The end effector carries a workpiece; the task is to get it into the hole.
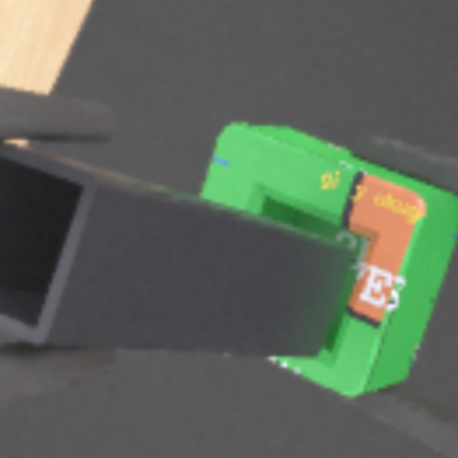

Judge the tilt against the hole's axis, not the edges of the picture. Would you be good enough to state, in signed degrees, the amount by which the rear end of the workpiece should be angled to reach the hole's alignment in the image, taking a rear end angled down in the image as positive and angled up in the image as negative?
+6°
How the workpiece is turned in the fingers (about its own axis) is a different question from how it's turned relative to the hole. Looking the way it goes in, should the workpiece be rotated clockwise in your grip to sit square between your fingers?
No
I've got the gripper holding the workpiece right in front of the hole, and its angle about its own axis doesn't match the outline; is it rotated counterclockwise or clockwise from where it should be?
It's rotated 3° counterclockwise from where it should be.
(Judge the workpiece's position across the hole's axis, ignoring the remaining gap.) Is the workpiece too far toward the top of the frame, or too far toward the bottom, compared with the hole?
Too far toward the bottom
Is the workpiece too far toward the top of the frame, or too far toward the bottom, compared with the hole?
Too far toward the bottom
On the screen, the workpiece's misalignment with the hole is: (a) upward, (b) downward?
(b) downward
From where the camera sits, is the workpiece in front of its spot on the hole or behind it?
in front
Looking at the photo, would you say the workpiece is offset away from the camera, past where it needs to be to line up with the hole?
No
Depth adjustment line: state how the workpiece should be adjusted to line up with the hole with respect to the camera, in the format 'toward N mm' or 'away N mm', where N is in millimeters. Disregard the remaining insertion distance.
away 3 mm
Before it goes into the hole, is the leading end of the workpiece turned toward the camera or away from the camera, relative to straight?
away
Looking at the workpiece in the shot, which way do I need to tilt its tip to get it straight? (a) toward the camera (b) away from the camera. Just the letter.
a
